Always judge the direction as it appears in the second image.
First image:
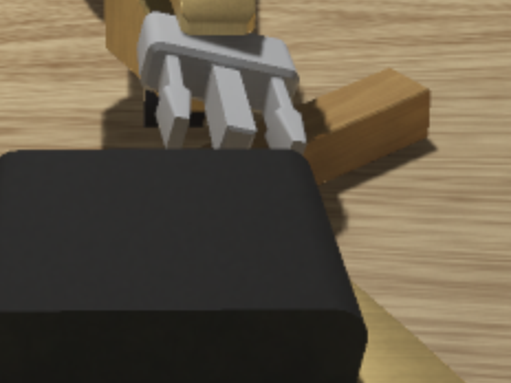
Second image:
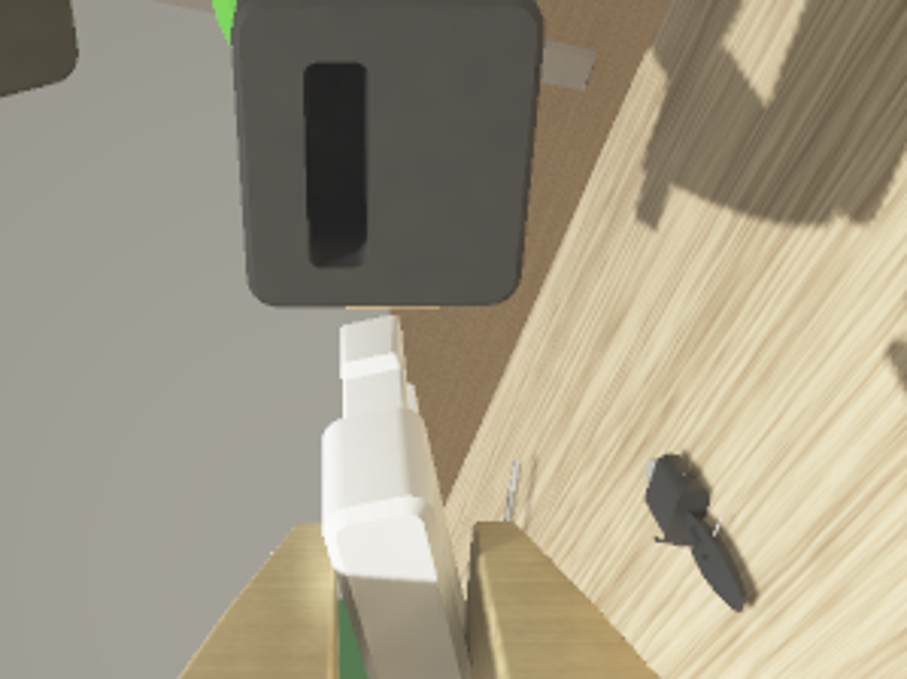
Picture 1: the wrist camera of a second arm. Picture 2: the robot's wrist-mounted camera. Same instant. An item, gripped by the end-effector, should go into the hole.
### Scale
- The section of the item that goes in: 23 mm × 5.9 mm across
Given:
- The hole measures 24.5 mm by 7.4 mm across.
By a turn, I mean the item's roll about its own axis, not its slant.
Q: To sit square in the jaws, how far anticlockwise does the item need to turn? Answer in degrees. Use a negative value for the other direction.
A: -13

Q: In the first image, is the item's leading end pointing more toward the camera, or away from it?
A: toward

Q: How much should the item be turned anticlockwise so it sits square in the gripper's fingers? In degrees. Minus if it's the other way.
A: -13
